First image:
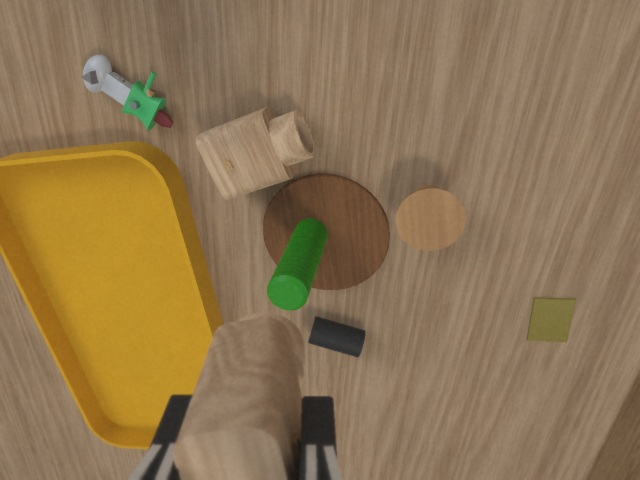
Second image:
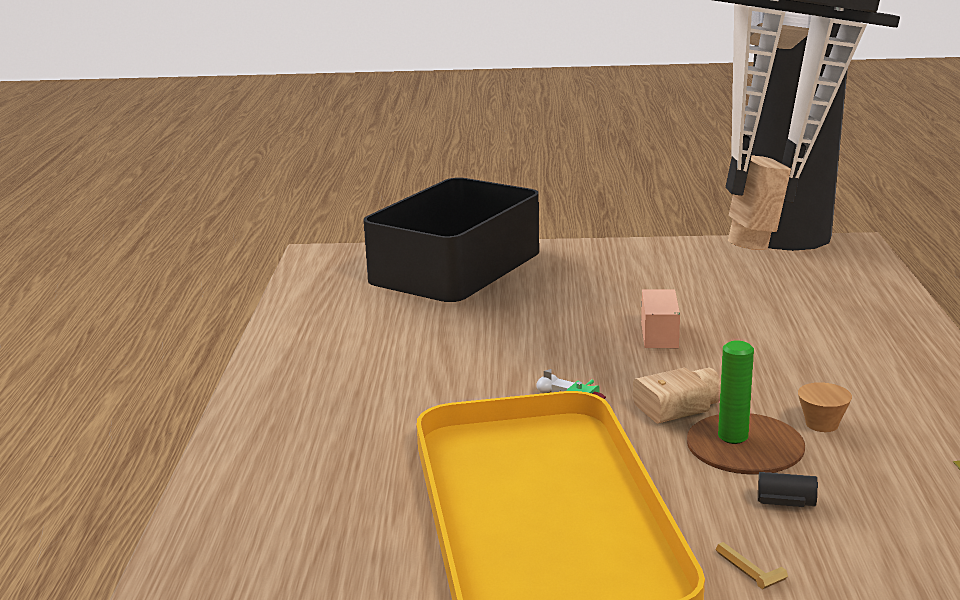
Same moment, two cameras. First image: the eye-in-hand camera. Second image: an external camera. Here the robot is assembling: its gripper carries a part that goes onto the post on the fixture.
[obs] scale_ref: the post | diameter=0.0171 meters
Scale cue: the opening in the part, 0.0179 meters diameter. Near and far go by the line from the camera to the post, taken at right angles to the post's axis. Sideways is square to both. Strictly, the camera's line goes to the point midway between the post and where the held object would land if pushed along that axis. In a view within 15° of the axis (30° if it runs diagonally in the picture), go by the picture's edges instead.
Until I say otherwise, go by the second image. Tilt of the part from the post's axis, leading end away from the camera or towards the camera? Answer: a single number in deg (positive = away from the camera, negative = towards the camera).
-7
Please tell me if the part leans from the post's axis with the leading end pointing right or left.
left
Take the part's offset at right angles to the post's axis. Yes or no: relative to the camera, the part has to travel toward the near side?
Yes
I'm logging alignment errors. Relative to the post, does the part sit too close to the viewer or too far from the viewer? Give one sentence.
It sits too far from the viewer.
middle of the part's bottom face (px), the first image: (264, 345)
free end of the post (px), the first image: (286, 295)
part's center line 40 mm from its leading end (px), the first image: (245, 467)
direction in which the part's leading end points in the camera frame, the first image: [-0.02, -0.38, 0.92]
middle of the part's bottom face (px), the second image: (747, 244)
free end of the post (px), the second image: (738, 345)
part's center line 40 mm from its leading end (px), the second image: (763, 174)
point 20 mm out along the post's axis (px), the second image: (740, 312)
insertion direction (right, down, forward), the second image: [0.03, 0.92, 0.39]
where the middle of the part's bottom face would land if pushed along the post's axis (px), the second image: (742, 330)
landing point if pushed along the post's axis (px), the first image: (301, 254)
